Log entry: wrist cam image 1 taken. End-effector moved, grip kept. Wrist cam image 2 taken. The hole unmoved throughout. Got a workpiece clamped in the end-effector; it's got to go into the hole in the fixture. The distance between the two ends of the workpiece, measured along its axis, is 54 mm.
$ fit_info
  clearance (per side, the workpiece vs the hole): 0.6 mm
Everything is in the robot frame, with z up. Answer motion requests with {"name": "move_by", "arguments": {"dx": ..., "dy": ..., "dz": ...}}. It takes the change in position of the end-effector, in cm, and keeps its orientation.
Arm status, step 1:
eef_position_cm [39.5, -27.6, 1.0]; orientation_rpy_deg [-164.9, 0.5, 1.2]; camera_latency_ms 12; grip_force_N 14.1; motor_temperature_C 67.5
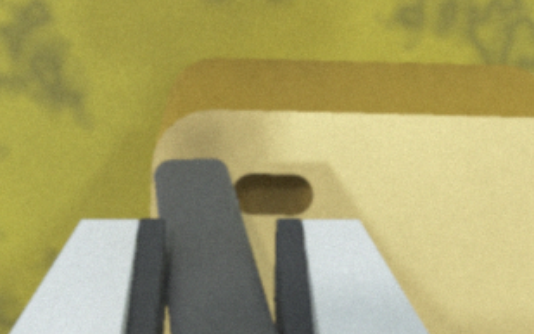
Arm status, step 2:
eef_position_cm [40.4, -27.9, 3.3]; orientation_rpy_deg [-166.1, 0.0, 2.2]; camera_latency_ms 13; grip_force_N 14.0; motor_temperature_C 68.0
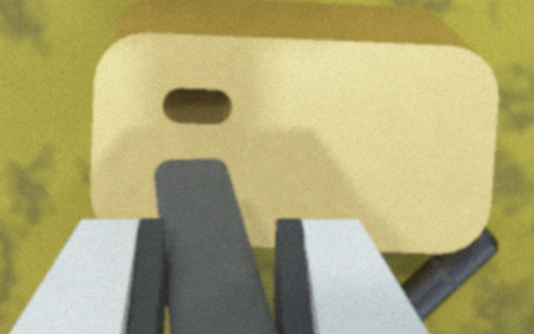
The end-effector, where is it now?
[40.4, -27.9, 3.3]

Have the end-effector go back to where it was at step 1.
{"name": "move_by", "arguments": {"dx": -0.9, "dy": 0.3, "dz": -2.3}}

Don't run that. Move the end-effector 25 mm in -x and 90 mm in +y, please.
{"name": "move_by", "arguments": {"dx": -2.5, "dy": 9.0, "dz": 0.0}}
